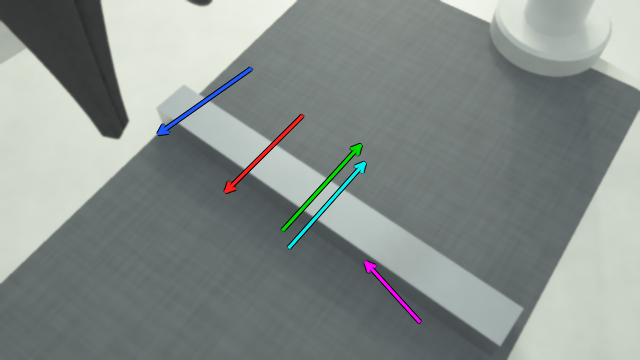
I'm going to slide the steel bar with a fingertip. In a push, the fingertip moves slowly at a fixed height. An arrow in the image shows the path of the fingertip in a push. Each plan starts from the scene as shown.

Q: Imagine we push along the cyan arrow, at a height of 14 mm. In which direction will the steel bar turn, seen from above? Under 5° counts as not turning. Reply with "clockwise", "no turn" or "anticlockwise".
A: anticlockwise

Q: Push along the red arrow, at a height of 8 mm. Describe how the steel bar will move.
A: It slides, and turns counterclockwise by about 20° (seen from above).

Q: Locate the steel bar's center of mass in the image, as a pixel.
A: (320, 205)

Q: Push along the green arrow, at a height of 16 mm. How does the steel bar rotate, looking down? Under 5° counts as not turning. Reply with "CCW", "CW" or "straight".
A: CW
